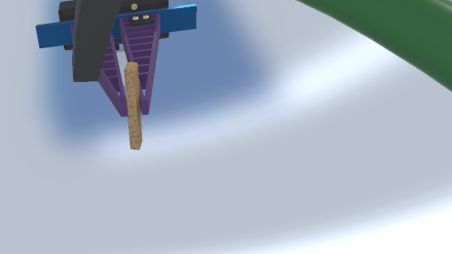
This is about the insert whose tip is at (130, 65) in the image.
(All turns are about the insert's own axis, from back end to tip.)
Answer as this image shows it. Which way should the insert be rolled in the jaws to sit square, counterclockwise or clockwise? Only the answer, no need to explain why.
Counterclockwise
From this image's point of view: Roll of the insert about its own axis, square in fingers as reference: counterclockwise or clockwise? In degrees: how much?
Clockwise, 20 deg
